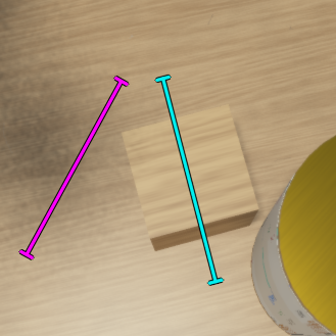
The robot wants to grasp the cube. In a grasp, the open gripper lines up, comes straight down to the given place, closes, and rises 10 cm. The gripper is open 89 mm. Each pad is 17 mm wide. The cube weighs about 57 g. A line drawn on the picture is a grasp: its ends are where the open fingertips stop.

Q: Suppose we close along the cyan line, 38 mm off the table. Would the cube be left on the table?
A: No.
